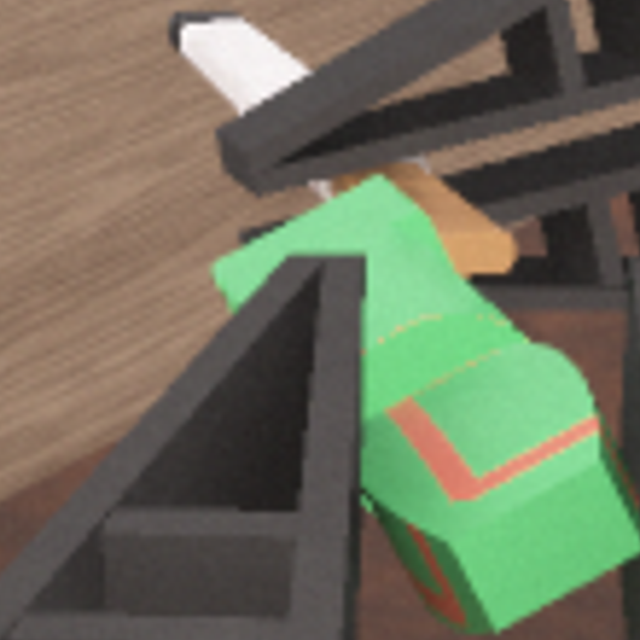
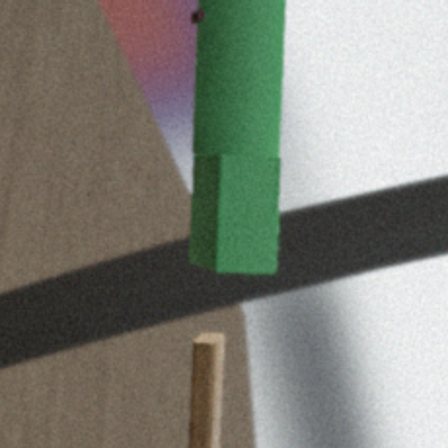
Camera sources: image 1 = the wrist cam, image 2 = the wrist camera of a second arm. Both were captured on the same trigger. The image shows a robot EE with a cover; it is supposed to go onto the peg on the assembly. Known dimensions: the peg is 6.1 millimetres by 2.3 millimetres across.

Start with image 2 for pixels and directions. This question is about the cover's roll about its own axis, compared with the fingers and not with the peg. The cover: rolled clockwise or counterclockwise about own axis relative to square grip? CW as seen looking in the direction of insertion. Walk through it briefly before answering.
Across its leading end, its midline runs from [200, 267] to [260, 268]
Square in the fingers, that would run from [200, 266] to [261, 270]
So it's rolled about 28° counterclockwise
Final answer: counterclockwise

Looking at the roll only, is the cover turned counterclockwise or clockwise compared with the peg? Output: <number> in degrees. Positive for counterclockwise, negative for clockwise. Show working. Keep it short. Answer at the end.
Across its leading end, its midline runs from [200, 267] to [260, 268]
Matched to the peg, that would run from [200, 266] to [261, 270]
So it's rolled about 27° counterclockwise
Final answer: +27

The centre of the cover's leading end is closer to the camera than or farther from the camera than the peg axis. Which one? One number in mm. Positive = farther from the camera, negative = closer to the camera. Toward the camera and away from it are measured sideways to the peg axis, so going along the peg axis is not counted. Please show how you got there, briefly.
Image 2: leading end at [230, 268], peg at [209, 337]
Image 1: leading end at [322, 272], peg at [459, 254]
Let g be the gap along the axis, d the offset away from image 2's camera, and s the offset to the right in image 2
s ≈ 1.8 mm
In image 2 it looks 7.4 mm out along the axis: 0.99 g + 0.17 d = 7.4
In image 1 it looks 5.4 mm across the axis (down is positive): 0.79 d - 0.62 s = 5.4
Solving: g = 6.1 mm, d = 8.2 mm
Final answer: +8.2
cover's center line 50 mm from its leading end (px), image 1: [537, 533]
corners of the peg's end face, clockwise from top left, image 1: [404, 235], [514, 232], [513, 273], [404, 277]
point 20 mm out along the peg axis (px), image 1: [541, 327]
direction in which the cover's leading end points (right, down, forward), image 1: [-0.18, -0.22, 0.96]
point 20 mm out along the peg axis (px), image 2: [218, 130]
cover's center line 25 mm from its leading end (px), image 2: [241, 30]
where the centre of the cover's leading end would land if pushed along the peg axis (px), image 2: [227, 325]
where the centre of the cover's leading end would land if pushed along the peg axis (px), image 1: [306, 251]
